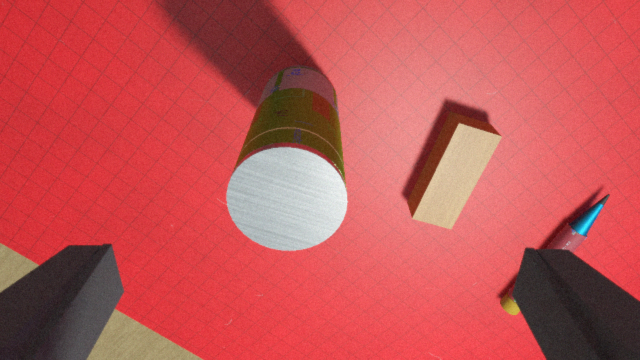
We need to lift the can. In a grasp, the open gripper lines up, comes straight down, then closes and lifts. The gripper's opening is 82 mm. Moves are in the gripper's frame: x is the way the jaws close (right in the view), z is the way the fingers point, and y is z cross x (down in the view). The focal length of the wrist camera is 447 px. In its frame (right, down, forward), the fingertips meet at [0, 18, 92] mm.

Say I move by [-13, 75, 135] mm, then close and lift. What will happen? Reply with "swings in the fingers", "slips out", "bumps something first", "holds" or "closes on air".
slips out

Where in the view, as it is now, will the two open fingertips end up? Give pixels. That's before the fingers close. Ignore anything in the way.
[220, 214] and [368, 216]

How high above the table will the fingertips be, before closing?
95 mm

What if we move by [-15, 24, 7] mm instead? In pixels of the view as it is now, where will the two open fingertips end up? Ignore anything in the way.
[89, 325] and [424, 328]

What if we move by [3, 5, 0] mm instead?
[136, 285] and [524, 288]

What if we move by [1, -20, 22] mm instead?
[142, 135] and [502, 138]

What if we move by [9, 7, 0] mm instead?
[166, 292] and [551, 296]

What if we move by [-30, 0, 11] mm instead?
[6, 236] and [368, 239]

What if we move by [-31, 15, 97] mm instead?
[144, 141] and [342, 143]

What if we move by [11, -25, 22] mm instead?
[186, 114] and [555, 117]
